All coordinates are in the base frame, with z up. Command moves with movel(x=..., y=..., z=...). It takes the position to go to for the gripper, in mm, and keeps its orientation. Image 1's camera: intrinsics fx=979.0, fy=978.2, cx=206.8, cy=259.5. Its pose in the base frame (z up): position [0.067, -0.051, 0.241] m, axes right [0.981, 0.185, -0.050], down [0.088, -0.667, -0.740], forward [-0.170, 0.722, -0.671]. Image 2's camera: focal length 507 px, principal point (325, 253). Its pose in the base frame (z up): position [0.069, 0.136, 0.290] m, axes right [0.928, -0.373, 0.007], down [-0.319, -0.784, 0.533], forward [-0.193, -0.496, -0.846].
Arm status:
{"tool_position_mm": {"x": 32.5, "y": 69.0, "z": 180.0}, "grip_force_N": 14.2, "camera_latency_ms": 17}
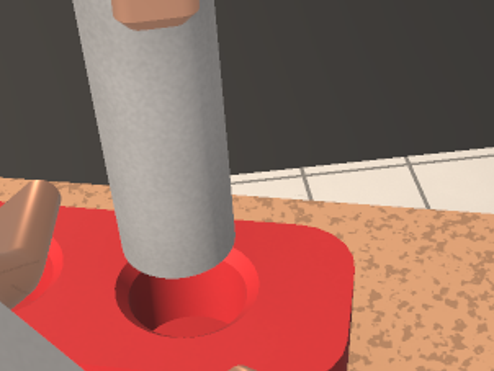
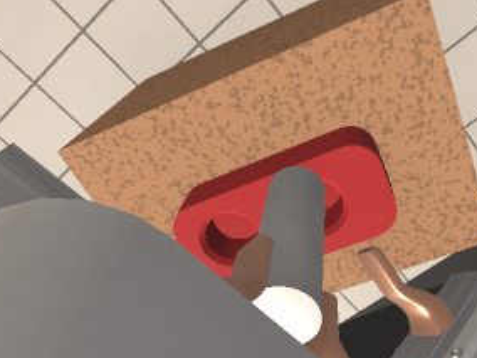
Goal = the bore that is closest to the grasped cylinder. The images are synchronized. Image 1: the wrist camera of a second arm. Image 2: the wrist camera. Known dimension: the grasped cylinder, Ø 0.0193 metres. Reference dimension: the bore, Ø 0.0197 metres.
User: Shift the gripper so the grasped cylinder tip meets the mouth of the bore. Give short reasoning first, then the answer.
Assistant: Now at {"x": 32.5, "y": 69.0, "z": 180.0}
Move by {"x": 3.2, "y": -9.1, "z": -1.9}
x: 32.5 + 3.2 = 35.7
y: 69.0 - 9.1 = 59.9
z: 180.0 - 1.9 = 178.1
Final answer: movel(x=35.7, y=59.9, z=178.1)
